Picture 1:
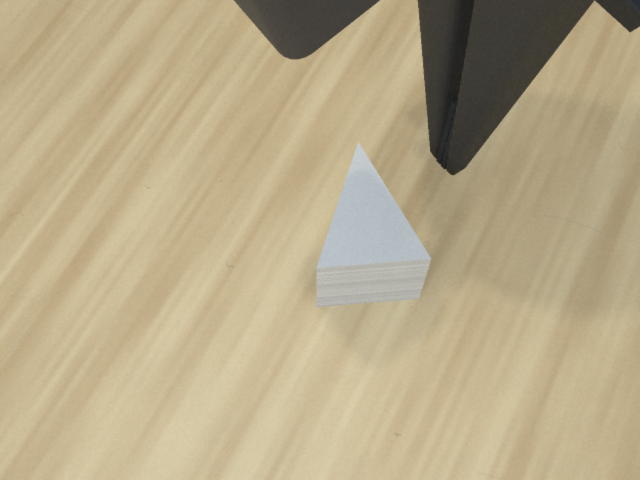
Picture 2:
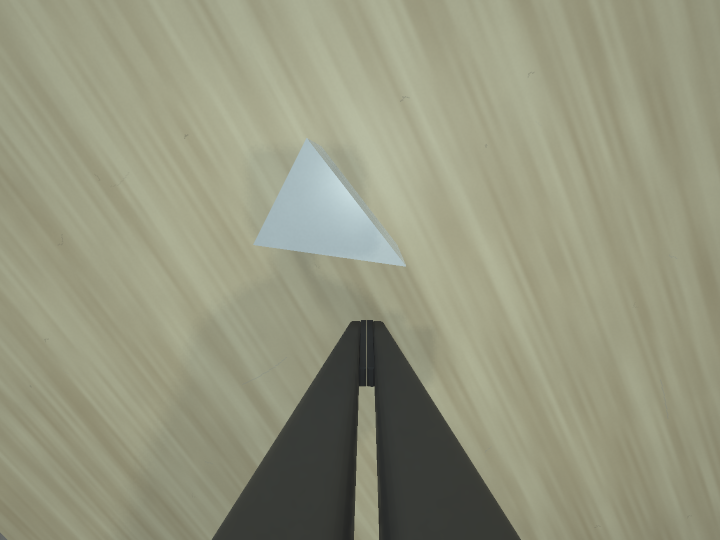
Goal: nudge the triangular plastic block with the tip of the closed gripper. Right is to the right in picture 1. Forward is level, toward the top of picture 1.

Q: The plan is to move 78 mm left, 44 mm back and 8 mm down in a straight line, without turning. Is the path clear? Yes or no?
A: No
